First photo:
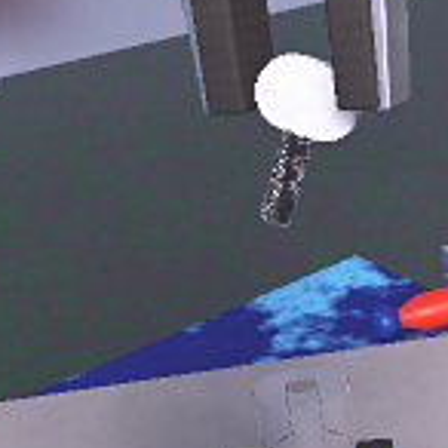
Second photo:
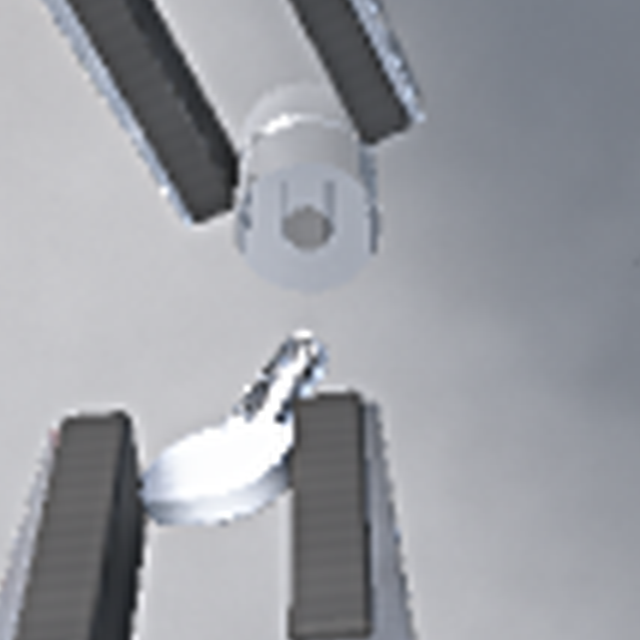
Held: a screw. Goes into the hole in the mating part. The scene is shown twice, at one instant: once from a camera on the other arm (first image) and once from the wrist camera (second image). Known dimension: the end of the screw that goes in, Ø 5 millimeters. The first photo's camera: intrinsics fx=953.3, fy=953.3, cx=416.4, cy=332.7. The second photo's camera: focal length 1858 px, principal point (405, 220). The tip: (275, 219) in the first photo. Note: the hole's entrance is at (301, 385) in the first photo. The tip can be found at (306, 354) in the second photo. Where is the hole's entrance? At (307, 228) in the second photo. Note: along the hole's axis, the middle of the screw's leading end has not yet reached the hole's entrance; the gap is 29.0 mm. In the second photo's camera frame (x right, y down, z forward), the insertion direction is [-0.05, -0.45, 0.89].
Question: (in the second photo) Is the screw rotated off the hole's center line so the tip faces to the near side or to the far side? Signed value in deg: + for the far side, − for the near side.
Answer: -4
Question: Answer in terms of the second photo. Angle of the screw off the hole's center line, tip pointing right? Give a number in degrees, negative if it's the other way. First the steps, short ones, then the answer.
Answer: Tip at (306, 354)
20 mm back along its center line: (218, 476)
If it were straight, that would be at (306, 473)
The difference has a component of 88.2 px left
At about 11.35 px/mm, that's 88.2 / 11.35 = 7.8 mm
Its tail end leans asin(7.8 / 20) = 23° that way, so its tip points right
=> +23
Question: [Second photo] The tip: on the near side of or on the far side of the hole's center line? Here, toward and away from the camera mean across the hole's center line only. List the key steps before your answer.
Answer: The second photo: tip at (306, 354), hole at (307, 228)
The first photo: tip at (275, 219), hole at (301, 385)
Let g be the gap along the axis, d the offset away from the second photo's camera, and s the offset to the right in the second photo
s ≈ -0.1 mm
In the second photo it looks 12.2 mm out along the axis: 0.46 g + 0.89 d = 12.2
In the first photo it looks 26.2 mm out along the axis: 0.92 g + 0.33 d + 0.22 s = 26.2
Solving: g = 29.0 mm, d = -1.3 mm
=> near side
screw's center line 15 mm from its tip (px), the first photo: (300, 128)
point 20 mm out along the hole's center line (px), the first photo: (286, 271)
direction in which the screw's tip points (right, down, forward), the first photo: [-0.31, 0.85, 0.43]
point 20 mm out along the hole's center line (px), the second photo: (307, 319)
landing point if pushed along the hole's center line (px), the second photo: (306, 218)
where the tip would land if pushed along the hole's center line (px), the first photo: (298, 388)
